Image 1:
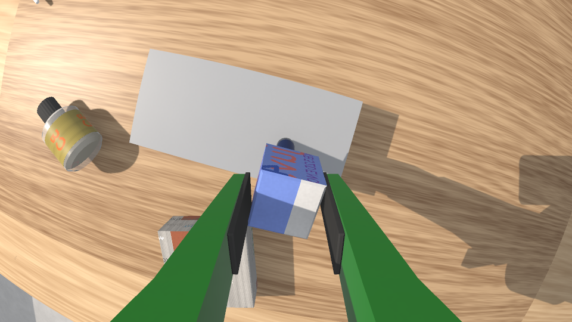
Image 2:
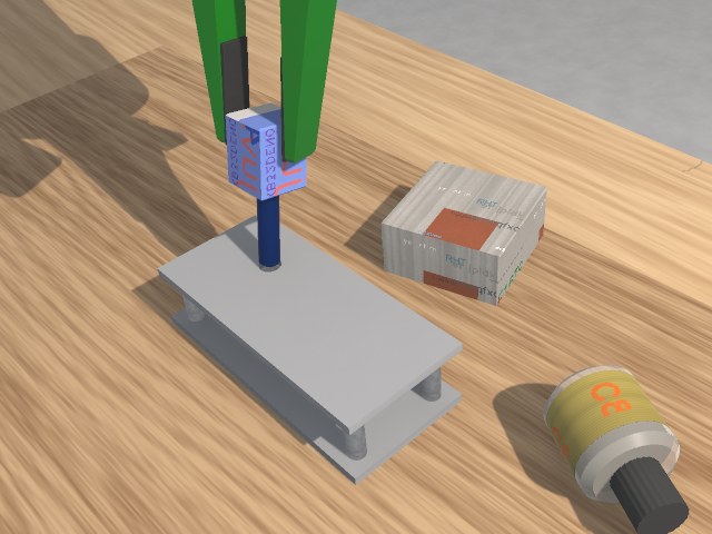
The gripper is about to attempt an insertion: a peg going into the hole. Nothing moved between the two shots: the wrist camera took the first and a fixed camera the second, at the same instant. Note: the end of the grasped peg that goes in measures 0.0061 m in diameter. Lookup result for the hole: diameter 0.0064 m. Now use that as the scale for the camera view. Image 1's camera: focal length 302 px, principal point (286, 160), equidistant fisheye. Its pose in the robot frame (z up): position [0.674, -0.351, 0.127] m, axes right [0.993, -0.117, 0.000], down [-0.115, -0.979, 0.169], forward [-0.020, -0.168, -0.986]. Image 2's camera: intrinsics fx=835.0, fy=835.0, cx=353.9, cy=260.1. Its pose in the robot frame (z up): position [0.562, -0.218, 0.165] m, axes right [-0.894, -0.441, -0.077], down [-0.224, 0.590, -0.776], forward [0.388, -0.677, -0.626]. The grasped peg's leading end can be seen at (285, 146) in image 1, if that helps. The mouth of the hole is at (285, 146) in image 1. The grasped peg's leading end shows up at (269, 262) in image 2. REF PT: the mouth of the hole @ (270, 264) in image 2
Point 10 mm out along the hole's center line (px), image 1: (285, 150)
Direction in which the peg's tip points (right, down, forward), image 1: [0.00, -0.36, 0.93]
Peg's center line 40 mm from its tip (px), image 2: (266, 126)
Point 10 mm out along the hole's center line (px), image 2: (264, 236)
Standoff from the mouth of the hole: 1 mm
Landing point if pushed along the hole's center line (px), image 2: (269, 264)
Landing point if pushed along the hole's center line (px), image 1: (285, 146)
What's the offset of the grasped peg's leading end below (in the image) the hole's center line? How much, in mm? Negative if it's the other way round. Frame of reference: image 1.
0
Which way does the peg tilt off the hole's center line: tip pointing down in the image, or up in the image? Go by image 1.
Up
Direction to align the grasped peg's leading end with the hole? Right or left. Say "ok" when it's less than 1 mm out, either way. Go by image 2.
ok
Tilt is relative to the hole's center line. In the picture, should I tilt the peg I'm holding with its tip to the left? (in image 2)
No
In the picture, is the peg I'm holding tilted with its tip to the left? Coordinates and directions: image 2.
Yes
